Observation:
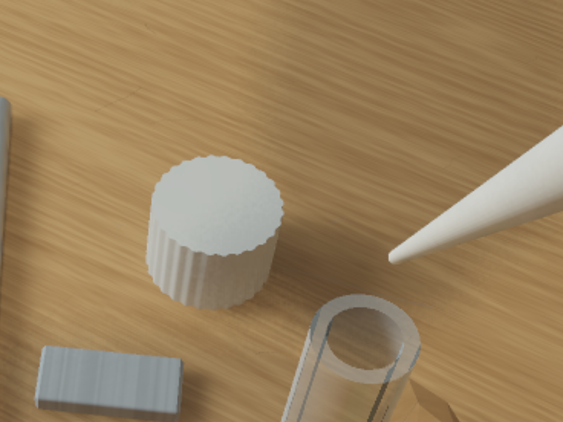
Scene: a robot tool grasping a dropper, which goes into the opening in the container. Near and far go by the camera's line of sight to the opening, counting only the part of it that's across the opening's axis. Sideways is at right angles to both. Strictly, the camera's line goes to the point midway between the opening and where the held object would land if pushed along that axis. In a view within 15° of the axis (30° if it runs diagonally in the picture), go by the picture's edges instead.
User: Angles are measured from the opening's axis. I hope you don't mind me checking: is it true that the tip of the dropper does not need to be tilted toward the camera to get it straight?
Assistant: No
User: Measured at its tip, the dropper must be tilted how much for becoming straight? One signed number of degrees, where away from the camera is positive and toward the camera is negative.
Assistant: -20°
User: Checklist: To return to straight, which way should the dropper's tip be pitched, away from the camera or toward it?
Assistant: The tip should be pitched 20° toward the camera.
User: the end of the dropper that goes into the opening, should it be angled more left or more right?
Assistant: right
